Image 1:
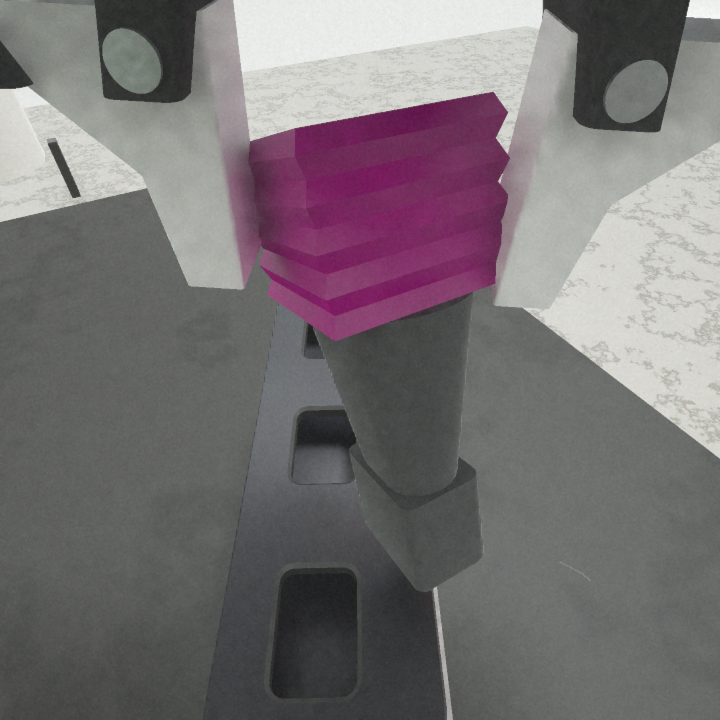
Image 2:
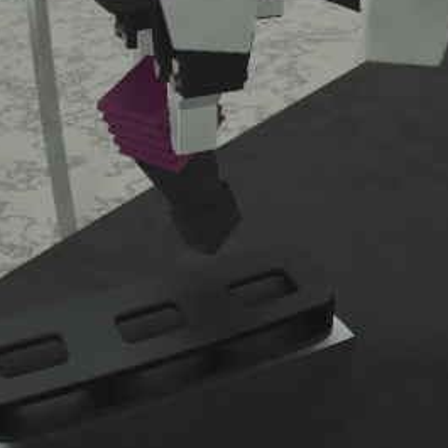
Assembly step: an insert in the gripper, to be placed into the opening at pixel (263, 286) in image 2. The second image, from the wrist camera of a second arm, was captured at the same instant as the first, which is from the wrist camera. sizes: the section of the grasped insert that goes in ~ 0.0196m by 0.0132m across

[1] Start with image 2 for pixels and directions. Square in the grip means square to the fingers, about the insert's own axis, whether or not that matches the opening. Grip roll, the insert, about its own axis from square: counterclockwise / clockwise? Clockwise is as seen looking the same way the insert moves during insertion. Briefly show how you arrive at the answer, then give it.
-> Across its tip, its midline runs from x=198, y=251 to x=228, y=212
Square in the fingers, that would run from x=190, y=244 to x=237, y=218
So it's rolled about 29° counterclockwise
Answer: counterclockwise
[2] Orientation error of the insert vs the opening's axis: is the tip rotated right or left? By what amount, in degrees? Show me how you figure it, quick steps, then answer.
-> Tip at x=214, y=231
50 mm back along its center line: x=167, y=125
If it were straight, that would be at x=207, y=97
The difference has a component of 38.2 px left
At about 3.27 px/mm, that's 38.2 / 3.27 = 11.7 mm
Its top leans asin(11.7 / 50) = 14° that way, so its tip points right
Answer: 14 degrees right
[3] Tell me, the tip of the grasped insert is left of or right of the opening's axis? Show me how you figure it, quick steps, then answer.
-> Tip at x=214, y=231, opening at x=263, y=286
Gap along the axis ≈ 14.1 mm
Pushed straight in, it lands at x=215, y=264
Its miss has a component of 46.3 px left
Scale that way ≈ 2.87 px/mm
Offset = 46.3 / 2.87 = 16.1 mm
Answer: left
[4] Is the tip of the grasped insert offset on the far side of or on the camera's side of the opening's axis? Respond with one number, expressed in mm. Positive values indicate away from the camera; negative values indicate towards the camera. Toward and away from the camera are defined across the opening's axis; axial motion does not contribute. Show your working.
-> Image 2: tip at x=214, y=231, opening at x=263, y=286
Image 1: tip at x=421, y=539, opening at x=315, y=625
Let g be the gap along the axis, d the offset away from image 2's camera, and s the offset to the right in image 2
s ≈ -16.2 mm
In image 2 it looks 19.1 mm out along the axis: 0.79 g + 0.61 d + 0.03 s = 19.1
In image 1 it looks 6.5 mm out along the axis: 0.31 g - 0.65 d - 0.69 s = 6.5
Solving: g = 14.1 mm, d = 13.9 mm
Answer: 13.9
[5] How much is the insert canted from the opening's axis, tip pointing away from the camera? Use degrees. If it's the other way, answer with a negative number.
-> 16
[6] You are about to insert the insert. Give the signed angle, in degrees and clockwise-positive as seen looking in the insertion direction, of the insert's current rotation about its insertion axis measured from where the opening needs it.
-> -28°
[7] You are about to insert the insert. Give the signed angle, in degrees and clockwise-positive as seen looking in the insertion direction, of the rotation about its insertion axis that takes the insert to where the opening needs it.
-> +28°
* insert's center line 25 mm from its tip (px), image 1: x=401, y=417
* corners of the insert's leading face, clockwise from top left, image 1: x=365, y=523, x=421, y=494, x=485, y=557, x=420, y=596
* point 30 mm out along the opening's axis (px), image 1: x=296, y=553
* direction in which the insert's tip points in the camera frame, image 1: [0.18, 0.89, 0.42]
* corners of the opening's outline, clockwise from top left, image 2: x=225, y=283, x=280, y=266, x=301, y=288, x=244, y=307
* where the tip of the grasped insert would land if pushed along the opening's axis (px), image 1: x=416, y=572
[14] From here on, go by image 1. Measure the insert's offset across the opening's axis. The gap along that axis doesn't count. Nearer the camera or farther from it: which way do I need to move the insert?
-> Nearer the camera.
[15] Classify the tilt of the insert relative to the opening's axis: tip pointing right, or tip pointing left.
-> right
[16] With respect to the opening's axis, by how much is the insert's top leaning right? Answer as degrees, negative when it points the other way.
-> -8
